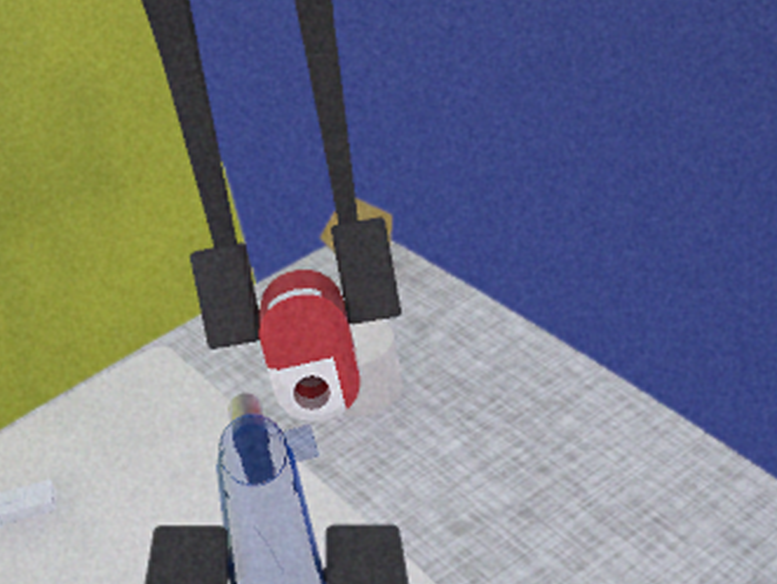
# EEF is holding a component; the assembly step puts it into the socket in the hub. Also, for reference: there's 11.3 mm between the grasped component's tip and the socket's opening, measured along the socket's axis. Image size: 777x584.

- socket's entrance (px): (311, 392)
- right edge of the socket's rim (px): (330, 392)
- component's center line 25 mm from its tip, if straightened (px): (242, 469)
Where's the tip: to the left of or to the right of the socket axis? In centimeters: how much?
1.24 cm left
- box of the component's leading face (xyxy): [228, 392, 262, 423]
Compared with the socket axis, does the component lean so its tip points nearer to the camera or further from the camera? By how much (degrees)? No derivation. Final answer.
1° further
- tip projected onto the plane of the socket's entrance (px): (246, 384)
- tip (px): (245, 408)
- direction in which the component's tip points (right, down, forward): [-0.07, -0.50, 0.86]
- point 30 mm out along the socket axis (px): (316, 462)
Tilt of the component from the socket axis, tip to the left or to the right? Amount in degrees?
5° left
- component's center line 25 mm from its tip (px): (256, 466)
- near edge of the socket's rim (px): (311, 375)
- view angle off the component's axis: 23°
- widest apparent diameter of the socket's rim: 37 px
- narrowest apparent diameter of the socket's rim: 34 px
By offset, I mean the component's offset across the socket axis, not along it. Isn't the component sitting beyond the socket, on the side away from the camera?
No
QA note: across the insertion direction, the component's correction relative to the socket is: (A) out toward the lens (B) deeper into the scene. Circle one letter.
B
